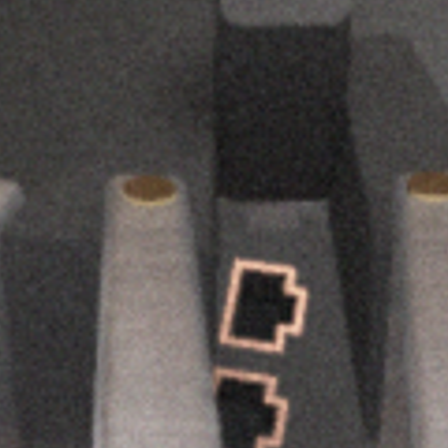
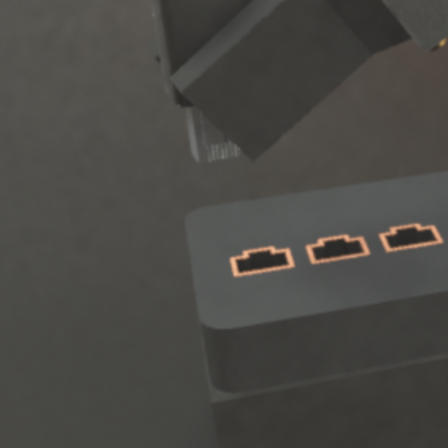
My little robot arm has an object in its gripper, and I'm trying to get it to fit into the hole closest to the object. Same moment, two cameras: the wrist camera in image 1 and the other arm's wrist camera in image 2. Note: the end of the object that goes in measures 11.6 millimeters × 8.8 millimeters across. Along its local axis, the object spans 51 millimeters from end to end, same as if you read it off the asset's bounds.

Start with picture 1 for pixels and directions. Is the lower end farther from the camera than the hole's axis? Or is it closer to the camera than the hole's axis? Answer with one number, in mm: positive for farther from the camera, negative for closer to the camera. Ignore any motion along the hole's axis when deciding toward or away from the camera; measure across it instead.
5.7
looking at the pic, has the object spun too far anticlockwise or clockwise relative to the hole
anticlockwise
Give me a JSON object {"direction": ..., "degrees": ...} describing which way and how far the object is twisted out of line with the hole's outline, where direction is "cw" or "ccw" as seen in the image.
{"direction": "ccw", "degrees": 10}
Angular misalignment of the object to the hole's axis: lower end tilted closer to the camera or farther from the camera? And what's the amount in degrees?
0°
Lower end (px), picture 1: [271, 191]
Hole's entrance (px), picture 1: [258, 305]
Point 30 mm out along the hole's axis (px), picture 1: [262, 226]
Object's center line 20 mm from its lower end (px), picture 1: [275, 117]
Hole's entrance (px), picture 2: [262, 262]
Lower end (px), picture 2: [221, 154]
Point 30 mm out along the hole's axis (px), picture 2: [247, 147]
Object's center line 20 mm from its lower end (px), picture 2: [209, 70]
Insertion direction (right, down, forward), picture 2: [0.01, 0.88, 0.48]
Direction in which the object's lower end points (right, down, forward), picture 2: [0.01, 0.88, 0.48]
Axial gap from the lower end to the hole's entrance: 29.1 mm
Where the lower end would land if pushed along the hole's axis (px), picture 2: [237, 265]
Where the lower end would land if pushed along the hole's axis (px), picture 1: [266, 271]
